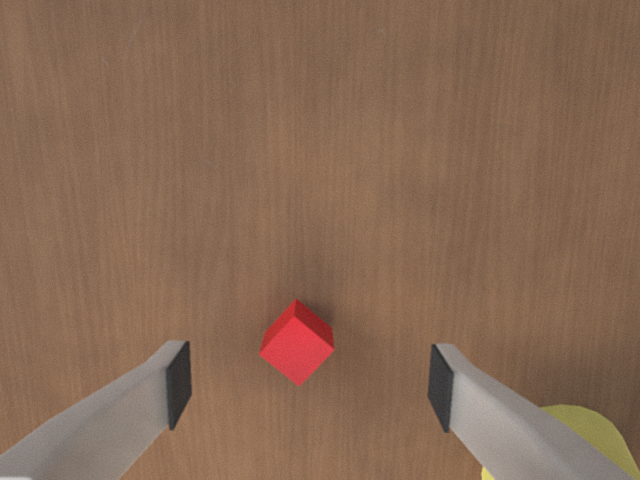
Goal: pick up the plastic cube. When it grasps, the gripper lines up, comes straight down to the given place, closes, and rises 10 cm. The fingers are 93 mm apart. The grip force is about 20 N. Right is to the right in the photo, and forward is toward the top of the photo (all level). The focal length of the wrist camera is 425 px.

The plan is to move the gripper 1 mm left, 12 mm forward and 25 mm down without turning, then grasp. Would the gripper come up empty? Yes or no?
No

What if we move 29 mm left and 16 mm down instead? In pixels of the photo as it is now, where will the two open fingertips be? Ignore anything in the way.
(132, 350) and (351, 352)
